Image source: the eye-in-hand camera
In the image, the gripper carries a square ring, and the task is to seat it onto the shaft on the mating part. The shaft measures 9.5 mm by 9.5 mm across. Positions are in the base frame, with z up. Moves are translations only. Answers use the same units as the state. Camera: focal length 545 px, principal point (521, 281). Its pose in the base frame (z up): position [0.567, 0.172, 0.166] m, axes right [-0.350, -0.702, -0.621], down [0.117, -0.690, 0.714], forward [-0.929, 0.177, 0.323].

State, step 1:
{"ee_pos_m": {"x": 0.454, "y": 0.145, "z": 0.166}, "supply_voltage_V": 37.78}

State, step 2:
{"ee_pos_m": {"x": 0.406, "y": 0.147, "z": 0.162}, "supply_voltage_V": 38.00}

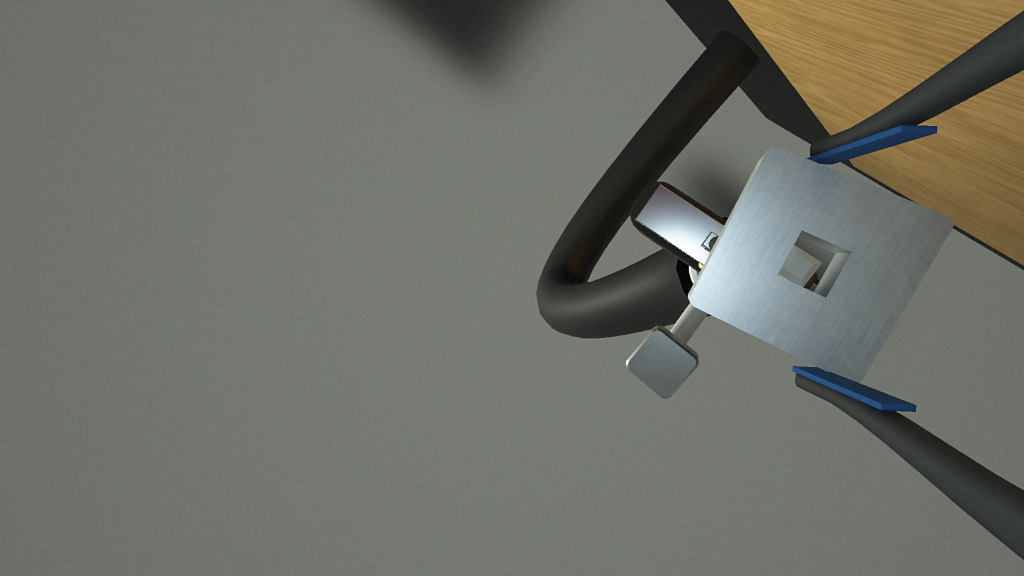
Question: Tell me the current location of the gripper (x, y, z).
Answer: {"x": 0.406, "y": 0.147, "z": 0.162}

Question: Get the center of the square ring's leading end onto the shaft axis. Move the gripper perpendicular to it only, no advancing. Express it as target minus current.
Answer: {"x": 0.000, "y": -0.001, "z": 0.000}

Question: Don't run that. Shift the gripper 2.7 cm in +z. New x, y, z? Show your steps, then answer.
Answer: Now at {"x": 0.406, "y": 0.147, "z": 0.162}
Move by {"x": 0.000, "y": 0.000, "z": 0.027}
x: 0.406 + 0.000 = 0.406
y: 0.147 + 0.000 = 0.147
z: 0.162 + 0.027 = 0.189
So: {"x": 0.406, "y": 0.147, "z": 0.189}
